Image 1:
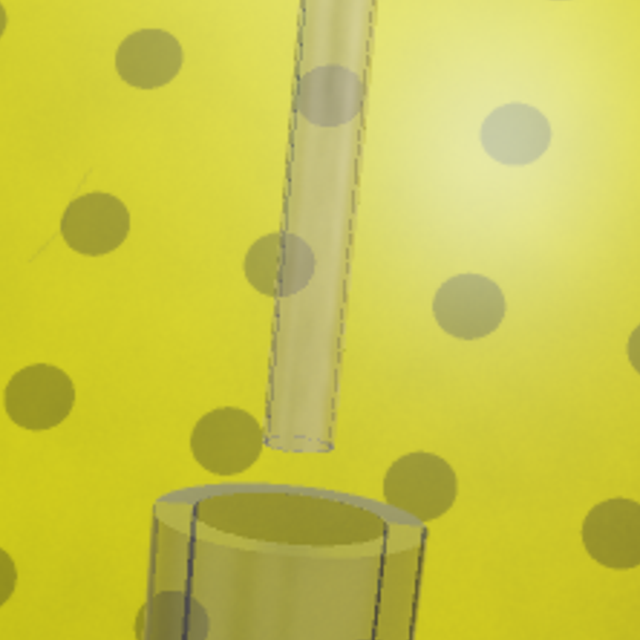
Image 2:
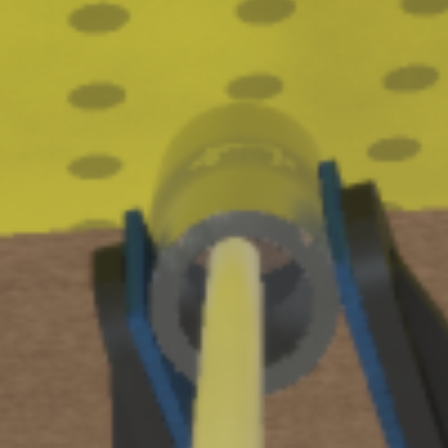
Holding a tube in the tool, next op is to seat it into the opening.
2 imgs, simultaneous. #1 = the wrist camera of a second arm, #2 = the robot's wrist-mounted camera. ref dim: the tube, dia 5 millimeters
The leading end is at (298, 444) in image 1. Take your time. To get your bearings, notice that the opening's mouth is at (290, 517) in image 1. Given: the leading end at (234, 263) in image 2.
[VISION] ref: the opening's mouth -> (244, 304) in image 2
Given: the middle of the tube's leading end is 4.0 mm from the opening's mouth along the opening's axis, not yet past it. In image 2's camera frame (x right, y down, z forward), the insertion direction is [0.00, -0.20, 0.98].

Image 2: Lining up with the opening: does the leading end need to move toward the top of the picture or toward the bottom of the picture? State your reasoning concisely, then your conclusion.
Leading end at (234, 263), opening at (244, 304)
Gap along the axis ≈ 4.0 mm
Pushed straight in, it lands at (234, 256)
Its miss has a component of 47.8 px toward the top of the picture
Scale that way ≈ 10.02 px/mm
Offset = 47.8 / 10.02 = 4.8 mm
So: down

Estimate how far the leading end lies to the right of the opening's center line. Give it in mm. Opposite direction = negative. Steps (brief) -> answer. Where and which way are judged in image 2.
Leading end at (234, 263), opening at (244, 304)
Gap along the axis ≈ 4.0 mm
Pushed straight in, it lands at (234, 256)
Its miss has a component of 9.8 px to the left
Scale that way ≈ 10.17 px/mm
Offset = 9.8 / 10.17 = 1.0 mm
So: -1.0
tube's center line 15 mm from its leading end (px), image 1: (318, 224)
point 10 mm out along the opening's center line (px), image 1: (304, 371)
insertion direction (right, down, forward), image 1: [-0.09, 0.94, 0.34]
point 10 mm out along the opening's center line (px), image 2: (244, 323)
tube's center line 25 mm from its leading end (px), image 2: (232, 311)
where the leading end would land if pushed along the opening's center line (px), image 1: (292, 500)
